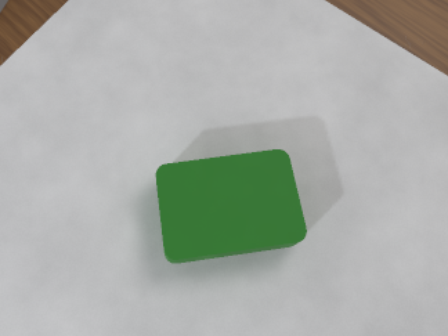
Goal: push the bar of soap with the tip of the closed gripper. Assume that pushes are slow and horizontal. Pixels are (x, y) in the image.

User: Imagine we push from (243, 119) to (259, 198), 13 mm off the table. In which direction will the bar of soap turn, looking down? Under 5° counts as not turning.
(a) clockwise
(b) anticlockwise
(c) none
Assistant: a

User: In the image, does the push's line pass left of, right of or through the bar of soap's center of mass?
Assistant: Right of it

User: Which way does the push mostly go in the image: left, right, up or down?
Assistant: down
